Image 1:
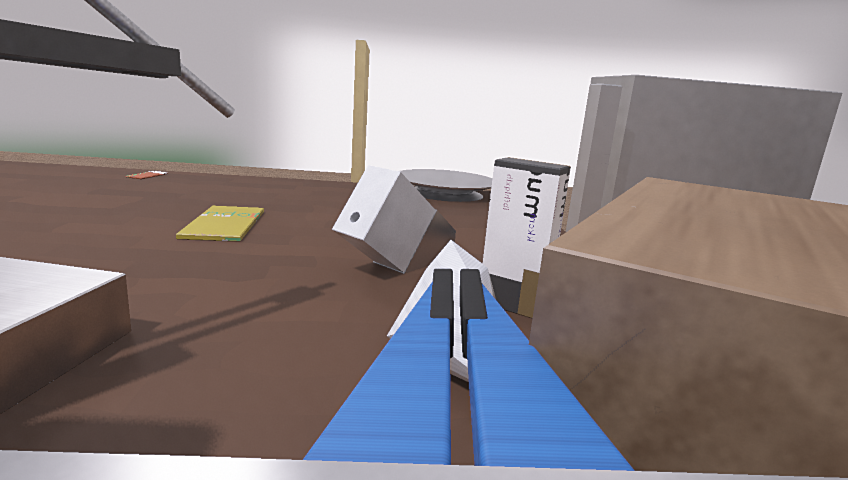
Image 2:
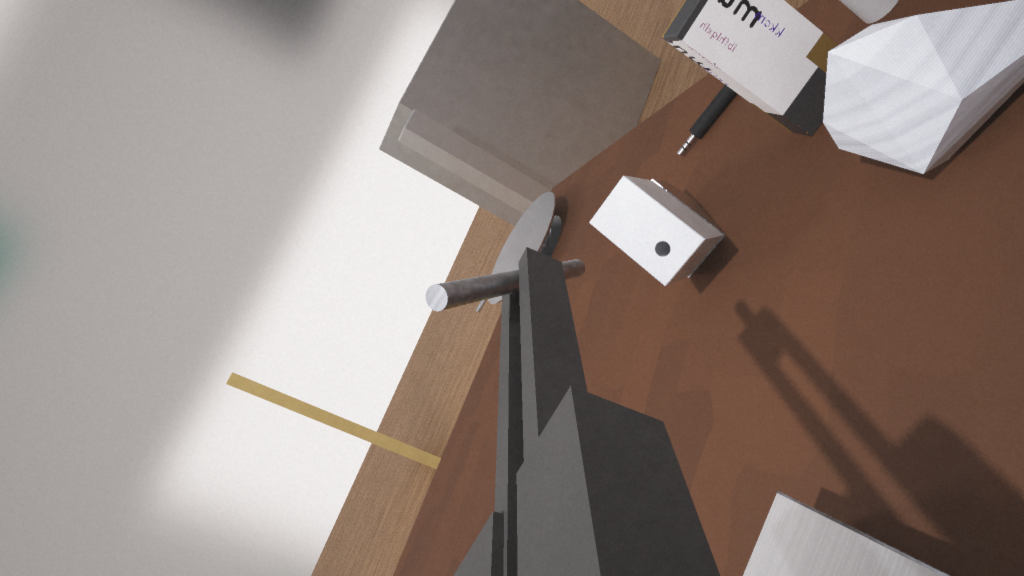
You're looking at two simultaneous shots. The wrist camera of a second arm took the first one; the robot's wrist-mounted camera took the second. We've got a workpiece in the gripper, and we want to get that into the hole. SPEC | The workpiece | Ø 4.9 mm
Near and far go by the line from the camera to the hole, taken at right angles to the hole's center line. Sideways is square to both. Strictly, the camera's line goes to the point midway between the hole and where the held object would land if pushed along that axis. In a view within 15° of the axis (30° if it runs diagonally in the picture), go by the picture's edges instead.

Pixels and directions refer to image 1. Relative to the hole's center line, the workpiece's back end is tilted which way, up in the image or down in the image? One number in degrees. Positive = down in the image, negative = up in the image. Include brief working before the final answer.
Tip at [230, 112]
50 mm back along its center line: [115, 16]
If it were straight, that would be at [115, 16]
The difference has a component of 0.2 px up in the image
At about 3.03 px/mm, that's 0.2 / 3.03 = 0.1 mm
Its back end leans asin(0.1 / 50) = 0° that way
=> 0
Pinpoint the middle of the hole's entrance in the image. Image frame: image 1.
[354, 217]
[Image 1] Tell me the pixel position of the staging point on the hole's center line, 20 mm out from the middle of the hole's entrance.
[332, 198]
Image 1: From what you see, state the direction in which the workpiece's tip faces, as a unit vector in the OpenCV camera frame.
[0.46, 0.44, 0.77]
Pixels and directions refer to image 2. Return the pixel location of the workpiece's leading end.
[576, 268]
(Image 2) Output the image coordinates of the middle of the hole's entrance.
[662, 248]
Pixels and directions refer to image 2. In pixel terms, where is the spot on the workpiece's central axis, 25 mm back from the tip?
[536, 276]
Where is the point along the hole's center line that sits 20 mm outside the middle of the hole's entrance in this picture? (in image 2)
[649, 251]
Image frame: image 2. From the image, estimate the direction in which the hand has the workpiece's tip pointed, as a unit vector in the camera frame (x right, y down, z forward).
[0.49, -0.11, 0.86]
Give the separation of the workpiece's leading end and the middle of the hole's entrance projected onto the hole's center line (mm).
89.2
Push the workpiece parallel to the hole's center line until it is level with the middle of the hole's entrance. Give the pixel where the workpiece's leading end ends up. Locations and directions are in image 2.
[661, 249]
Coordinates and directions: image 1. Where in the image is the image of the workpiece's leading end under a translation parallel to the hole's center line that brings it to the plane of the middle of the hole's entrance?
[354, 216]
